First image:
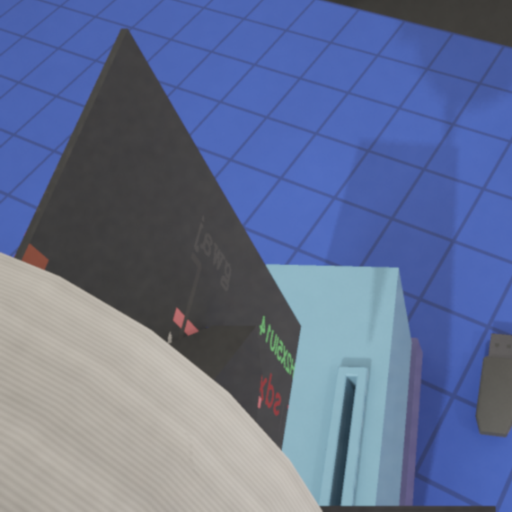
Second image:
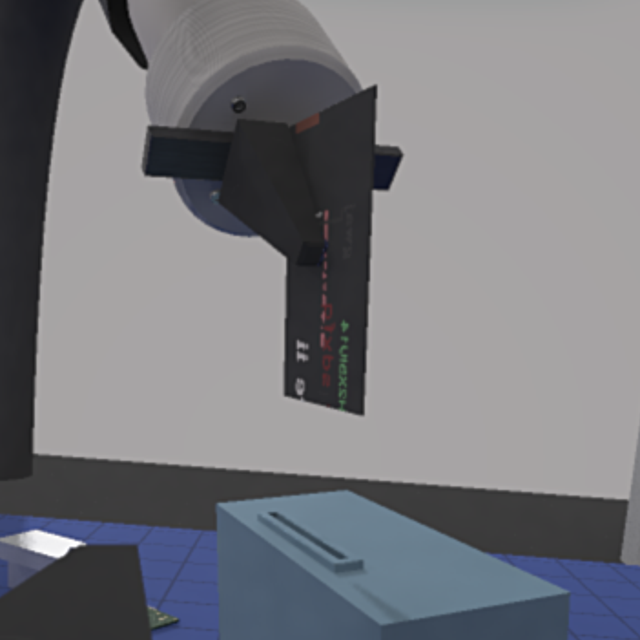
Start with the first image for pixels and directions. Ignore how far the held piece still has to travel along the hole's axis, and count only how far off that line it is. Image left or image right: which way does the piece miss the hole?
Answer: Image left

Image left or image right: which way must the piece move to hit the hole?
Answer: Image right

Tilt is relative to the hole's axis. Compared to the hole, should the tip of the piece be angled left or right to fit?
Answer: Left.

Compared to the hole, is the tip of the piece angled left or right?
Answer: Right.

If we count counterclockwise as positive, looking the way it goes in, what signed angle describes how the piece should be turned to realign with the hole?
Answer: -2°

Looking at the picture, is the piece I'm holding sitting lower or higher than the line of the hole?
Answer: lower

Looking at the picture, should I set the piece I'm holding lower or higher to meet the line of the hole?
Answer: higher
